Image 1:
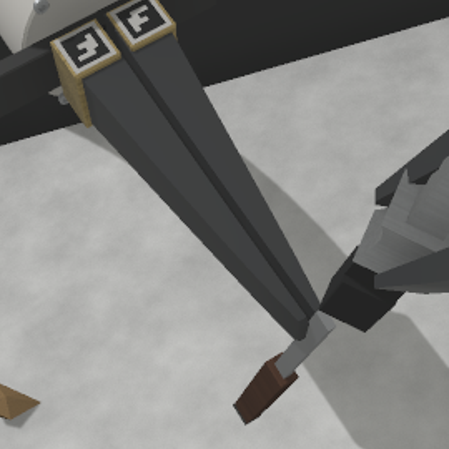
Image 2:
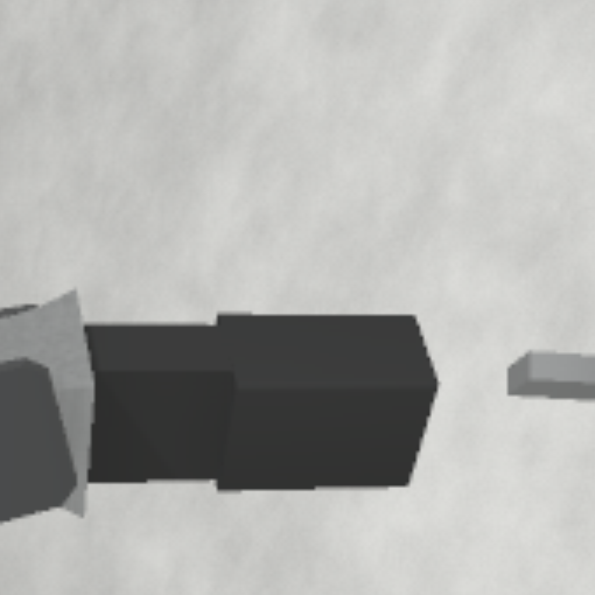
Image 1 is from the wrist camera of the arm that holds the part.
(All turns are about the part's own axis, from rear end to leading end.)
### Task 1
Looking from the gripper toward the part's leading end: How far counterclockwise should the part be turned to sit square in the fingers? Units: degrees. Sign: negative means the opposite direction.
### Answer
+24
